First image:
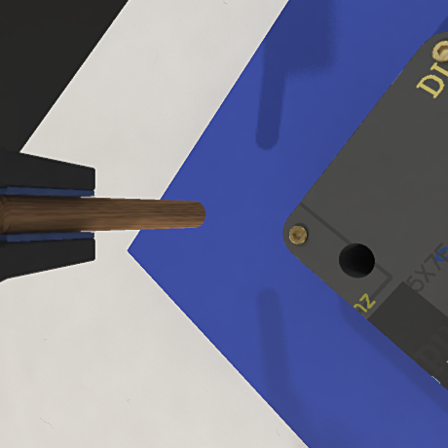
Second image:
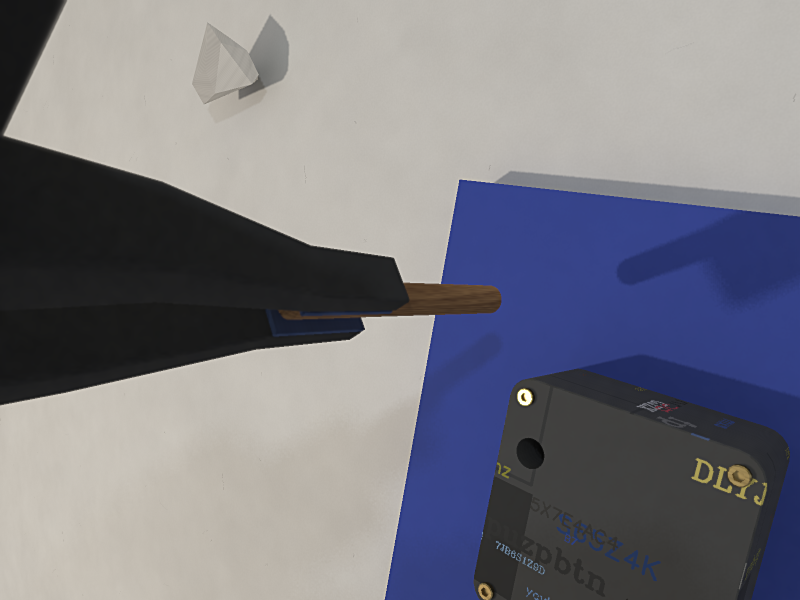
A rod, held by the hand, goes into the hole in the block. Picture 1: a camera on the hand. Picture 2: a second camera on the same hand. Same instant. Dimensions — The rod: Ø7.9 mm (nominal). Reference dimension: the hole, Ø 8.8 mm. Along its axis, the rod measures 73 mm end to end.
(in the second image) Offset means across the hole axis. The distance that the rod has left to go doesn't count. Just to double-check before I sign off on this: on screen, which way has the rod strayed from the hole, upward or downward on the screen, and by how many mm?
Upward, 44.5 mm
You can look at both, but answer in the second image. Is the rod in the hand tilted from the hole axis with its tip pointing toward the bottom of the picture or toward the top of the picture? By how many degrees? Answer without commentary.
0°
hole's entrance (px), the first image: (356, 260)
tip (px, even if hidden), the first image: (195, 214)
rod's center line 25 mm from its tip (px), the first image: (143, 214)
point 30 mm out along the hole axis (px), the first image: (310, 269)
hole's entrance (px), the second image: (530, 453)
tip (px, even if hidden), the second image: (491, 299)
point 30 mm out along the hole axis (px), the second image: (470, 477)
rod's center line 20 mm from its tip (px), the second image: (449, 299)
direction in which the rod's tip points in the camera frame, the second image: [0.65, 0.00, 0.76]
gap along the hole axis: 7.0 mm
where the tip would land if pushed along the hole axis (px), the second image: (504, 299)
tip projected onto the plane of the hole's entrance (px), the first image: (208, 214)
